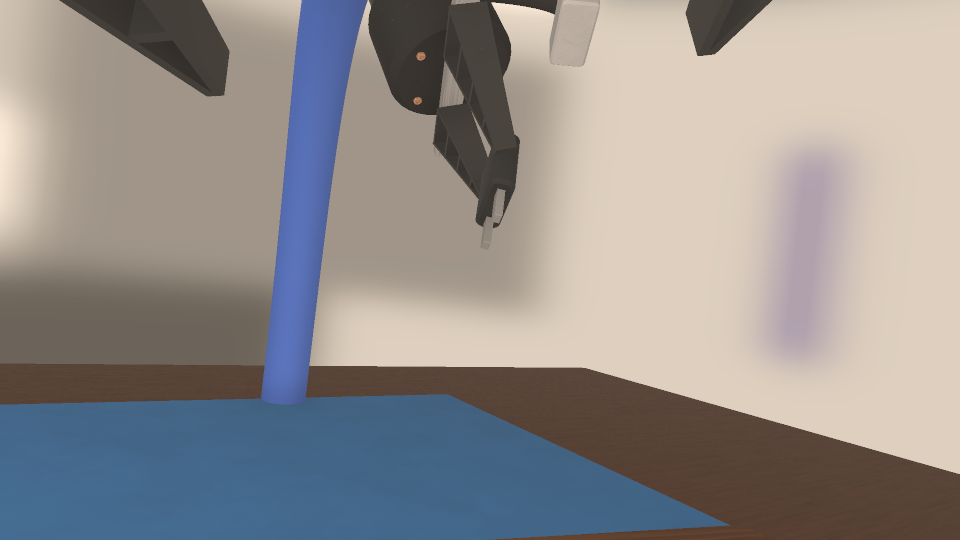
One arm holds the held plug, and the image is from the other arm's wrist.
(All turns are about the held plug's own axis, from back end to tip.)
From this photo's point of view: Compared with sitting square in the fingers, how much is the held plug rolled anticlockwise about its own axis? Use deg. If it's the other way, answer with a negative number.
-4

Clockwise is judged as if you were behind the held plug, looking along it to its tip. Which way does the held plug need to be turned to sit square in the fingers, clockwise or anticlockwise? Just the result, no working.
Clockwise

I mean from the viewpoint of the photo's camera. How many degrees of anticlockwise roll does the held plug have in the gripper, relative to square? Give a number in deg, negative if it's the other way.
-4
